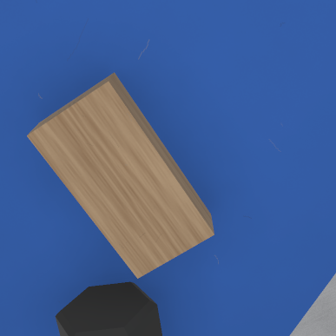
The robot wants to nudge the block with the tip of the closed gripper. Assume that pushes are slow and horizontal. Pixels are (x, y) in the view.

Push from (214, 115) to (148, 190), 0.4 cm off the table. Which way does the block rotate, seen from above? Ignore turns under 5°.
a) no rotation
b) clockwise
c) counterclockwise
b
